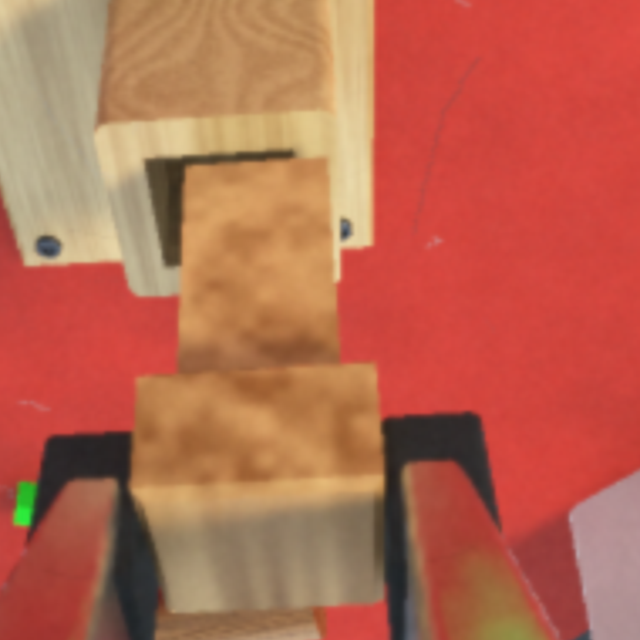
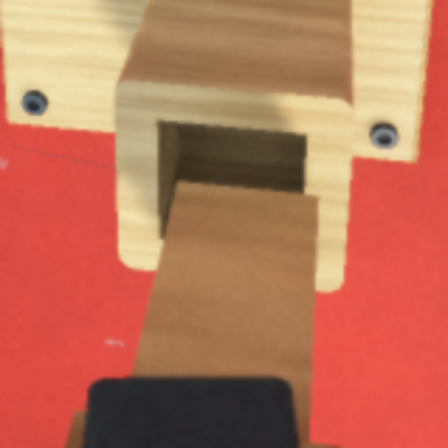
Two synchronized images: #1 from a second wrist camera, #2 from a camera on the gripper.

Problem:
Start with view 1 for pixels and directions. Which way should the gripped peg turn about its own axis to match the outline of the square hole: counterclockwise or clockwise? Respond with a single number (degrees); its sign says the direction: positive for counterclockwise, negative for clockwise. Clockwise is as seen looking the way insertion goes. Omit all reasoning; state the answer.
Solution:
-1
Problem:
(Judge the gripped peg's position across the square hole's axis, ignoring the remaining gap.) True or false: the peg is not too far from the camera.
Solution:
True
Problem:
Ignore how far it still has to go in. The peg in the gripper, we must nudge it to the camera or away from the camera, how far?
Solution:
Away from the camera, 2.9 mm.
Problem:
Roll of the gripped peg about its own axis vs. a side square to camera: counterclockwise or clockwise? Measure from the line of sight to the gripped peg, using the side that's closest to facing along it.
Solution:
Counterclockwise
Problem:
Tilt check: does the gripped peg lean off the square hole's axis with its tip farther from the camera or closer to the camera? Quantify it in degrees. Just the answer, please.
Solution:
0°
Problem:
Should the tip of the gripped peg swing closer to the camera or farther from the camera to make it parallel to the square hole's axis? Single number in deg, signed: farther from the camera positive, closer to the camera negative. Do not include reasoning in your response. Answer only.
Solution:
0
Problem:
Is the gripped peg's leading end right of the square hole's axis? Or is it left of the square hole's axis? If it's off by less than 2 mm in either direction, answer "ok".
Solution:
Right
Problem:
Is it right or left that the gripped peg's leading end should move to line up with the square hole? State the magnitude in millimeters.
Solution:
Left, 4.5 mm
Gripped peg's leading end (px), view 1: (262, 215)
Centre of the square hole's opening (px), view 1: (225, 211)
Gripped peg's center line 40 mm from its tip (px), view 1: (265, 488)
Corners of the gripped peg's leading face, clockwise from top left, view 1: (185, 166), (328, 156), (332, 260), (202, 269)
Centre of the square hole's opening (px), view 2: (230, 188)
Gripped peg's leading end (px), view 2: (246, 245)
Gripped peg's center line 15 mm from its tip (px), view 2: (233, 348)
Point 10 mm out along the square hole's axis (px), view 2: (220, 248)
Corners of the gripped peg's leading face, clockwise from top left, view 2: (177, 181), (319, 195), (314, 306), (179, 290)
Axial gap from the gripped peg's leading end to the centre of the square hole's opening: 3.9 mm
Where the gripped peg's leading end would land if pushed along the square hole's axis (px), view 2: (249, 222)
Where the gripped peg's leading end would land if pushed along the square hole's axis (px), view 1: (261, 193)
